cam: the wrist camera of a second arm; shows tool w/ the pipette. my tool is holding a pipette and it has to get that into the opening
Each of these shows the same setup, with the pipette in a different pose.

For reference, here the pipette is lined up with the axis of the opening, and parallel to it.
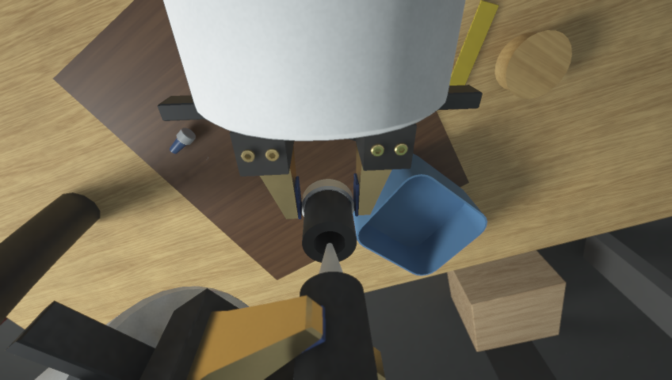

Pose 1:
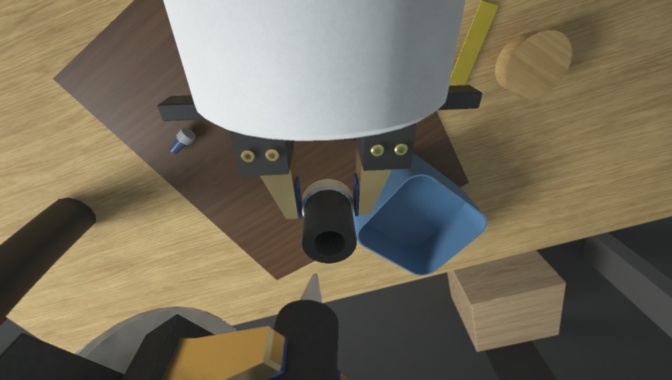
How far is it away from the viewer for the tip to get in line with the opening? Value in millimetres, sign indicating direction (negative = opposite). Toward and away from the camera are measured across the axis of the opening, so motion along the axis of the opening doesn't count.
-13

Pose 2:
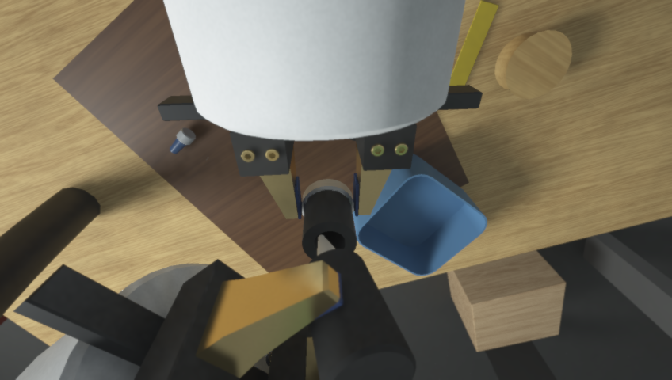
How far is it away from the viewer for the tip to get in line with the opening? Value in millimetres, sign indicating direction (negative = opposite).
4
